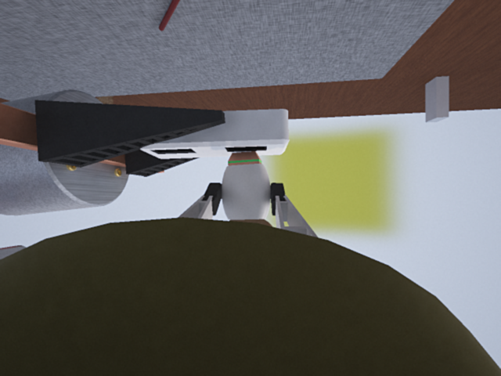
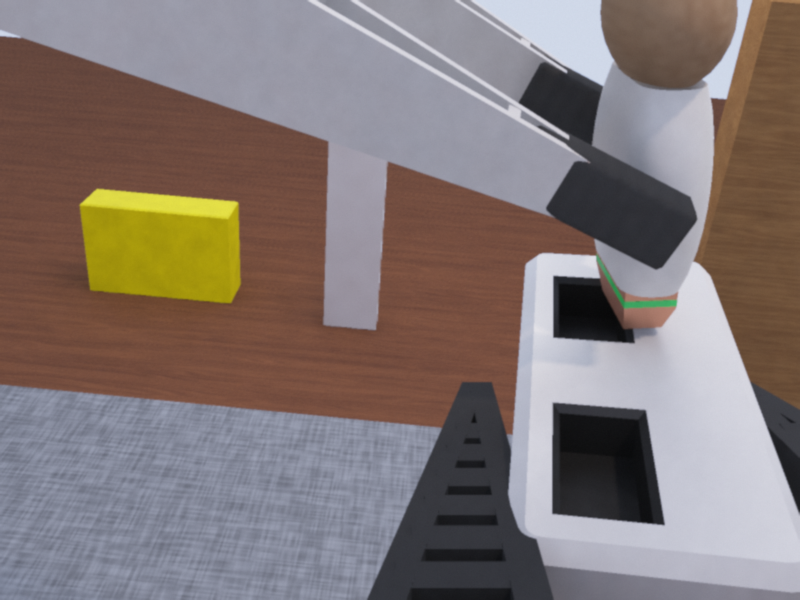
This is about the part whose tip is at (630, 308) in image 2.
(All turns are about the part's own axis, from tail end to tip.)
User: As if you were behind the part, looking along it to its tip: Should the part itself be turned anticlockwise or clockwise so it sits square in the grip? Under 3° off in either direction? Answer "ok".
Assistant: Clockwise
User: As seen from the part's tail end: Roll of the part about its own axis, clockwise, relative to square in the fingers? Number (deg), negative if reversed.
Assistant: -11
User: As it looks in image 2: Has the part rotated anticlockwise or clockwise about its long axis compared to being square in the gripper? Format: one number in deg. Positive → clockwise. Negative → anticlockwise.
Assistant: -11
